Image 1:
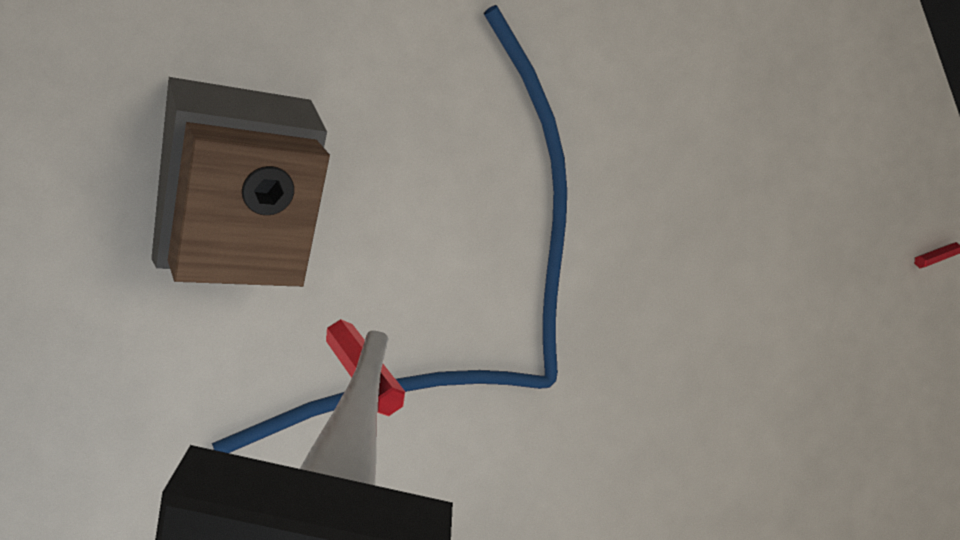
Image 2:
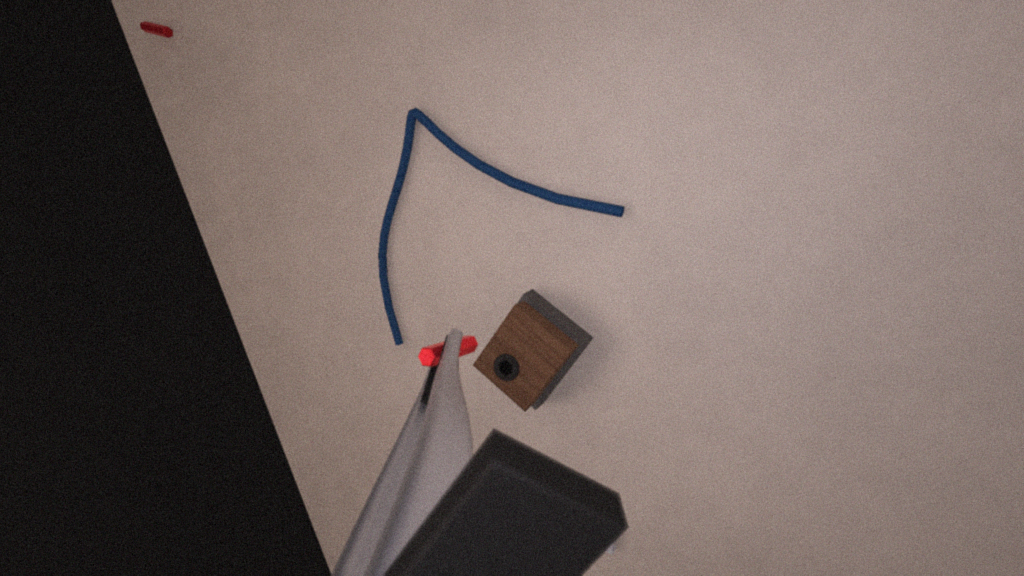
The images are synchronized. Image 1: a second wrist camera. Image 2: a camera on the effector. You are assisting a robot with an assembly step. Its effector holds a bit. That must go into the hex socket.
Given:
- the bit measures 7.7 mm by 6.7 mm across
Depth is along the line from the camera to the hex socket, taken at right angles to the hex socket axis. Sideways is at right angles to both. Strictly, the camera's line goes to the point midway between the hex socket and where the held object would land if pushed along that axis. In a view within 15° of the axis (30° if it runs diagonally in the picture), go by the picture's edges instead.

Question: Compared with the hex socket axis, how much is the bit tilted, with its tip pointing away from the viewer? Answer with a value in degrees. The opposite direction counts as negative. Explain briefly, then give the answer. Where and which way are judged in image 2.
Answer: Tip at (470, 343)
30 mm back along its center line: (428, 356)
If it were straight, that would be at (432, 360)
The difference has a component of 2.2 px away from the viewer
At about 2.33 px/mm, that's 2.2 / 2.33 = 0.9 mm
Its back end leans asin(0.9 / 30) = 2° that way, so its tip points toward the viewer
Final answer: -2

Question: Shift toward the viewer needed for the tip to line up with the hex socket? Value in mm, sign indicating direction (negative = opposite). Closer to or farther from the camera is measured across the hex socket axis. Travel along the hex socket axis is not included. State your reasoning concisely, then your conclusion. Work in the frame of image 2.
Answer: Image 2: tip at (470, 343), hex socket at (505, 367)
Image 1: tip at (338, 331), hex socket at (269, 192)
Let g be the gap along the axis, d the offset away from image 2's camera, and s the offset downward in image 2
s ≈ -17.4 mm
In image 2 it looks 7.0 mm out along the axis: 0.47 g + 0.88 d + 0.07 s = 7.0
In image 1 it looks 37.4 mm out along the axis: 0.41 g - 0.41 d - 0.81 s = 37.4
Solving: g = 43.1 mm, d = -13.7 mm
Final answer: -13.7

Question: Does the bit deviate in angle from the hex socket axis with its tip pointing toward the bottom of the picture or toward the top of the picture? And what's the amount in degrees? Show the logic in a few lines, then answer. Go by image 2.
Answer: Tip at (470, 343)
30 mm back along its center line: (428, 356)
If it were straight, that would be at (432, 360)
The difference has a component of 5.2 px toward the top of the picture
At about 2.78 px/mm, that's 5.2 / 2.78 = 1.9 mm
Its back end leans asin(1.9 / 30) = 4° that way, so its tip points toward the bottom of the picture
Final answer: down, 4 deg

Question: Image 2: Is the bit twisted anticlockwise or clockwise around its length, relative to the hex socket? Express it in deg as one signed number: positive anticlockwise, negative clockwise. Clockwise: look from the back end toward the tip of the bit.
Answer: -23
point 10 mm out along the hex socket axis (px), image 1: (277, 205)
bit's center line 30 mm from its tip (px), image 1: (388, 399)
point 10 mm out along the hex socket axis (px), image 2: (497, 373)
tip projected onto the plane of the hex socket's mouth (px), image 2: (510, 326)
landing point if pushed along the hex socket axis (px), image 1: (294, 257)
